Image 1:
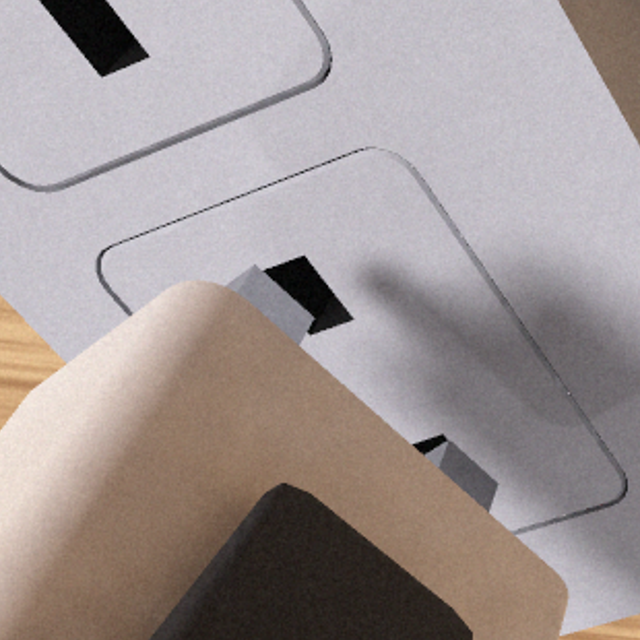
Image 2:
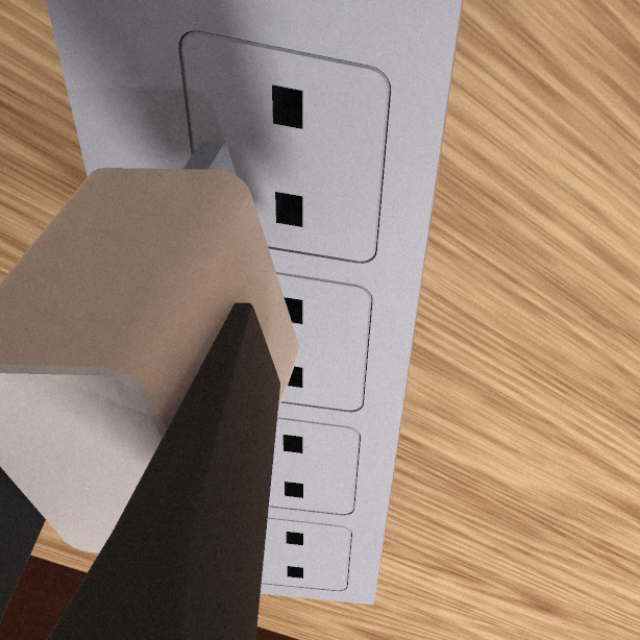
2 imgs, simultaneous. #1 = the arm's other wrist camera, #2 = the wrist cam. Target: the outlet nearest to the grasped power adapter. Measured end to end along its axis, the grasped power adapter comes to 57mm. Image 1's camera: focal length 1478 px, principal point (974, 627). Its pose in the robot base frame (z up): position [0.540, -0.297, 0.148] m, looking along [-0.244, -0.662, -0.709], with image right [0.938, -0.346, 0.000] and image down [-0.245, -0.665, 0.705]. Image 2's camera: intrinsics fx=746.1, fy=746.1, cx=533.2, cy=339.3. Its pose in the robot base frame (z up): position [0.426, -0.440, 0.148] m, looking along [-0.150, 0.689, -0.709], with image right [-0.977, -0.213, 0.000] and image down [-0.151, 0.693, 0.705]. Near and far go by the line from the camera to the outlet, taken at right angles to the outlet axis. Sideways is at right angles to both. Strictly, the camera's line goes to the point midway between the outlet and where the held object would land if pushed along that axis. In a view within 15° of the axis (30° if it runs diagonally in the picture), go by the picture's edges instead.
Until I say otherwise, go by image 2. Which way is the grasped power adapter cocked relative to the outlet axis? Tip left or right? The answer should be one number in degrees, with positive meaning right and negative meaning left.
1
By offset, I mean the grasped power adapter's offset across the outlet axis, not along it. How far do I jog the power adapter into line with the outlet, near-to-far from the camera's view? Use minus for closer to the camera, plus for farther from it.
-7.2 mm
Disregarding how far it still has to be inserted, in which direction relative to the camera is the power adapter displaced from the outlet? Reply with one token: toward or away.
away
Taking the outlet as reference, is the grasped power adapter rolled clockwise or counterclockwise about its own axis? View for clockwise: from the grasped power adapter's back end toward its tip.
counterclockwise
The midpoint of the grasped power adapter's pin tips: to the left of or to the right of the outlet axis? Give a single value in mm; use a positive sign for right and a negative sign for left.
-4.2
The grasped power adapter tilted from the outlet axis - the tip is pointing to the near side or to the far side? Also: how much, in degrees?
1° to the near side
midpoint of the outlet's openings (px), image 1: (378, 386)
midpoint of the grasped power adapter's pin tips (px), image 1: (370, 387)
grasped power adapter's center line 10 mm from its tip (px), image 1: (339, 454)
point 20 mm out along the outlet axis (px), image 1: (314, 517)
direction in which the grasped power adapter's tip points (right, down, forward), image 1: [-0.03, -0.69, 0.72]
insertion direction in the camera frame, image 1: [0.00, -0.71, 0.71]
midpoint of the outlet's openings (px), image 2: (288, 161)
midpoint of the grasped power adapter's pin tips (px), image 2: (238, 210)
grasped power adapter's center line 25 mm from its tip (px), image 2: (188, 304)
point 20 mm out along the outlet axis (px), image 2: (260, 226)
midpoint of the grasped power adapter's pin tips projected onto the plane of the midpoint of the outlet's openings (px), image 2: (253, 178)
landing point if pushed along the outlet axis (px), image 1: (401, 324)
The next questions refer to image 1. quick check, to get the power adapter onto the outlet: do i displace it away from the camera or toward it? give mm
away from the camera, 8.3 mm
